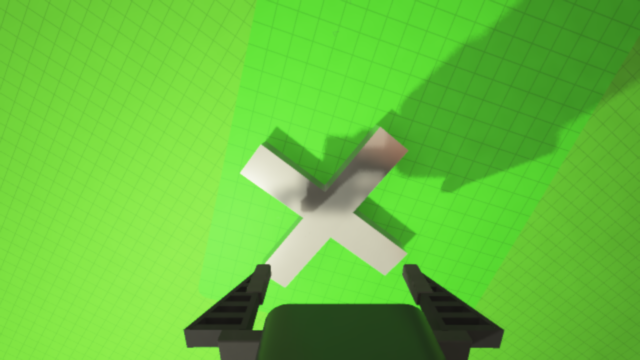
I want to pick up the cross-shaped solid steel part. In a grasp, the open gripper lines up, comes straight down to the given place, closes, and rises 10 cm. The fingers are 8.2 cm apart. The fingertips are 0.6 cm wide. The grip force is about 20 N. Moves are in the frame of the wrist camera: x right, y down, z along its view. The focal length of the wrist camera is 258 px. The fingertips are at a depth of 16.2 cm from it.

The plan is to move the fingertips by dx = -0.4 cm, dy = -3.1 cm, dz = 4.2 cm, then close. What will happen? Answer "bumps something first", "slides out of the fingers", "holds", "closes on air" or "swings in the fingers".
holds
